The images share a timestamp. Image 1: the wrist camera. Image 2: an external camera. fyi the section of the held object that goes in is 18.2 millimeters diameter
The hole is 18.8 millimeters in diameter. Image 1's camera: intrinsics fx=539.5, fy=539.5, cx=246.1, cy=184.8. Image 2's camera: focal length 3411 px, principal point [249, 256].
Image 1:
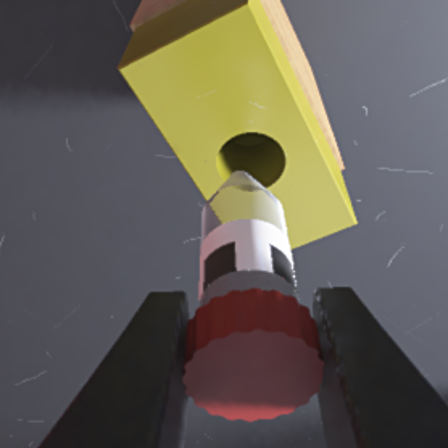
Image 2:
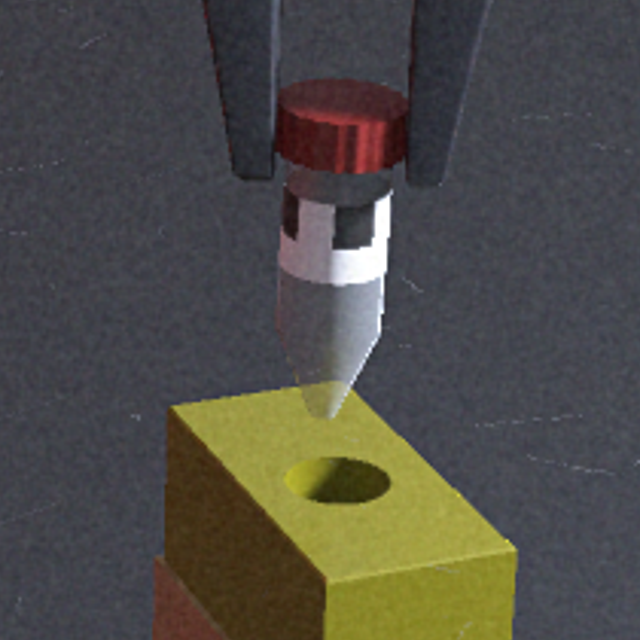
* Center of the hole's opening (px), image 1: [251, 162]
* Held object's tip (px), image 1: [239, 178]
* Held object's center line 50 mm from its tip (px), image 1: [251, 336]
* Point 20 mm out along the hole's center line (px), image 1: [254, 206]
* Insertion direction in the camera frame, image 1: [-0.03, -0.55, 0.83]
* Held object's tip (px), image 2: [322, 413]
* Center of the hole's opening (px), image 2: [337, 480]
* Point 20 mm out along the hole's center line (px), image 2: [342, 377]
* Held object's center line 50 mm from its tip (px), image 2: [340, 147]
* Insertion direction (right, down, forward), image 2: [-0.03, 0.92, 0.39]
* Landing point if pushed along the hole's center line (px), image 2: [319, 472]
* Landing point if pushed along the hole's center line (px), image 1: [238, 154]
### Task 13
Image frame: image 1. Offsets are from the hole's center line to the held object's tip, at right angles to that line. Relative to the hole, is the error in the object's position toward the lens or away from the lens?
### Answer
Toward the lens
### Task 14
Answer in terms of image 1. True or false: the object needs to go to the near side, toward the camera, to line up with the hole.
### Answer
False
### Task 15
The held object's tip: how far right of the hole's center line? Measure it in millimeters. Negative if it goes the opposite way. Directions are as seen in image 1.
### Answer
-3
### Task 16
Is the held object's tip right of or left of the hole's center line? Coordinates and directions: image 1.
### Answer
Left
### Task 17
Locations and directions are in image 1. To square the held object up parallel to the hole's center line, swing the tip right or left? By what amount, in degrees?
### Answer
Right, 1°
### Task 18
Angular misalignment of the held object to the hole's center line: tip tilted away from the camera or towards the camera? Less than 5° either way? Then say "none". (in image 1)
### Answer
none
